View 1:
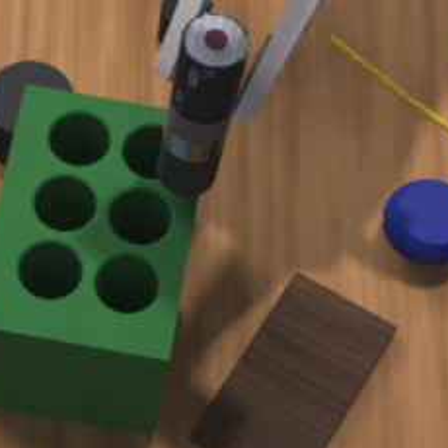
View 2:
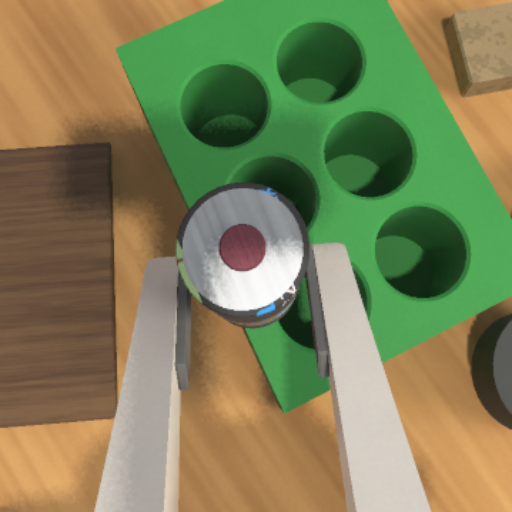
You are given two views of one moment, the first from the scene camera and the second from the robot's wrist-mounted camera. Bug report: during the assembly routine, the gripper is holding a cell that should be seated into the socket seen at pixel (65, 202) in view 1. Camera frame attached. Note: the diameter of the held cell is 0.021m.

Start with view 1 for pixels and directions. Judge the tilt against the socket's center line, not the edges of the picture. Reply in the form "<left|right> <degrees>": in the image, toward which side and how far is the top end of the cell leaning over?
right 2
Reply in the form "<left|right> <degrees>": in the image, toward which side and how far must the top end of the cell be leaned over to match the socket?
left 2
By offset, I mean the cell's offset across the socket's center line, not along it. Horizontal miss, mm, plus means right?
41.2 mm
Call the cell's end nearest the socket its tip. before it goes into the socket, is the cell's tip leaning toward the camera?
yes
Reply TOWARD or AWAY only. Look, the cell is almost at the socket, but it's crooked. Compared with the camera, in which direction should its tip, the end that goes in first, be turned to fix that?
AWAY
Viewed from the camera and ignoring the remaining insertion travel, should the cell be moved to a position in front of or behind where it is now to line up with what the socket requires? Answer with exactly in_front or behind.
in_front
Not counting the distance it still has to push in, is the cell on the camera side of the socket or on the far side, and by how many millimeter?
On the far side, 12.8 mm.
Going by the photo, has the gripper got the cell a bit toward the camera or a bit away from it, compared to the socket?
A bit away from the camera, 12.8 mm.
